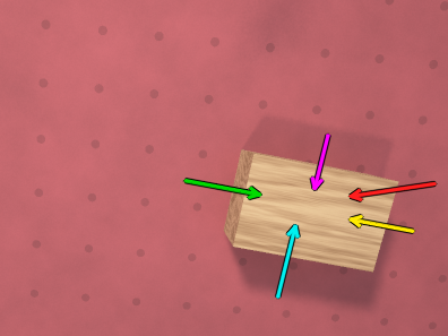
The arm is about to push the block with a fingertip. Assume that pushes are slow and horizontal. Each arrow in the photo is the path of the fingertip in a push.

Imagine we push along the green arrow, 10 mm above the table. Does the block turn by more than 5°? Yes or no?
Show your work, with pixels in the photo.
The push goes from (185, 180) to (259, 194).
In the photo, it goes mostly right.
The center of mass is at (304, 208). Projected to the push's height, it's at (299, 205).
The push's line passes through the center of mass.
Pushing right, through the center of mass, slides it with almost no turn.
Answer: No
